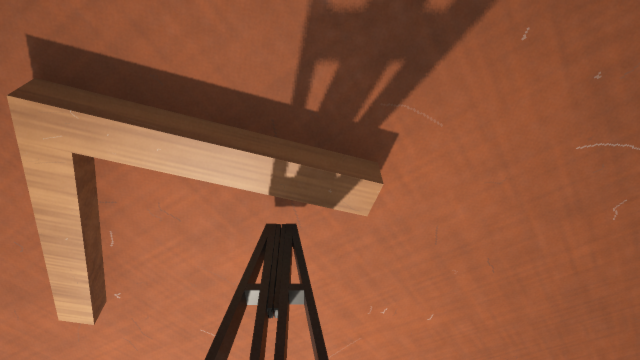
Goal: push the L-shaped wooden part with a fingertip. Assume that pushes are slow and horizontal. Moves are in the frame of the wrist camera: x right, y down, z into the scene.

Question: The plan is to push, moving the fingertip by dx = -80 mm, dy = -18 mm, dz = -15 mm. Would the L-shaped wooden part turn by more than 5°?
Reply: No.

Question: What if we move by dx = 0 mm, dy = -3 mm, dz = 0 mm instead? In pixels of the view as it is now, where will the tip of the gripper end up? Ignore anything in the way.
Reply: (281, 219)

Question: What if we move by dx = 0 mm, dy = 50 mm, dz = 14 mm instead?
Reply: (285, 348)
